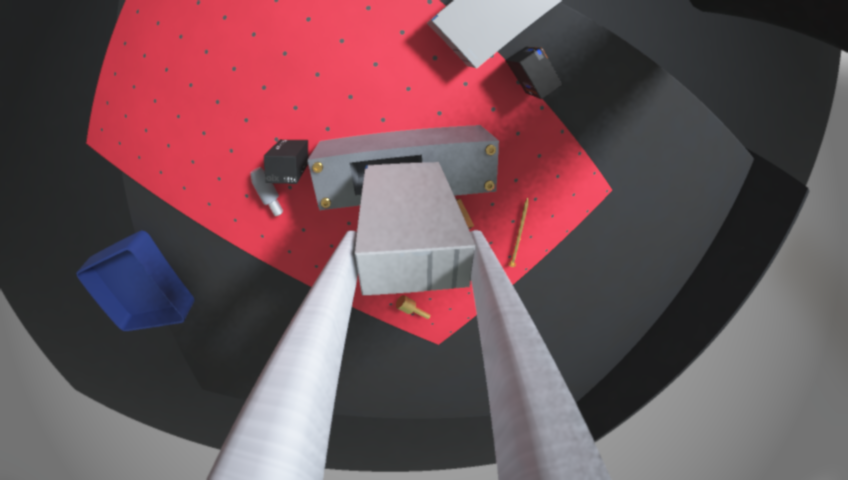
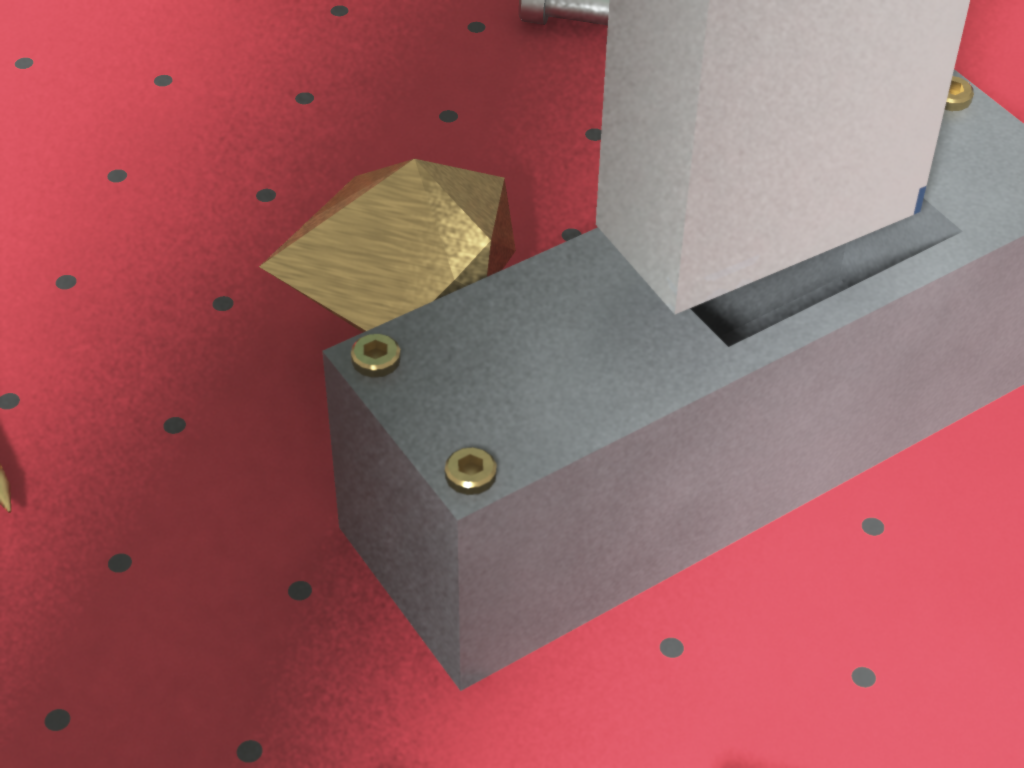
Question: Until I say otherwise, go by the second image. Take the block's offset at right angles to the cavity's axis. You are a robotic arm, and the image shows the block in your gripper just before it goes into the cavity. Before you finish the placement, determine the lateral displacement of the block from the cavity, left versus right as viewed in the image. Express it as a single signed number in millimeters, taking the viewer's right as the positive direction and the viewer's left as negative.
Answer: -6.5 mm

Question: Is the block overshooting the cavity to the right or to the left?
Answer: left

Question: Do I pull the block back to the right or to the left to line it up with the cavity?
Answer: right

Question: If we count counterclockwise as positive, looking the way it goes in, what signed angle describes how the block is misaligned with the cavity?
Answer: -3°

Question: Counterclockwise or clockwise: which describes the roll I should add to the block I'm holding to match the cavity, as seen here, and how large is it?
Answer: Counterclockwise, 3°.

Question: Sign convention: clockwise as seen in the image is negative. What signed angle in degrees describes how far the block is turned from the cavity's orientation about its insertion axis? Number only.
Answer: -3

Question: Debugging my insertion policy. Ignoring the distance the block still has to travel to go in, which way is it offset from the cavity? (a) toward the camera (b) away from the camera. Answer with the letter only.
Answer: a
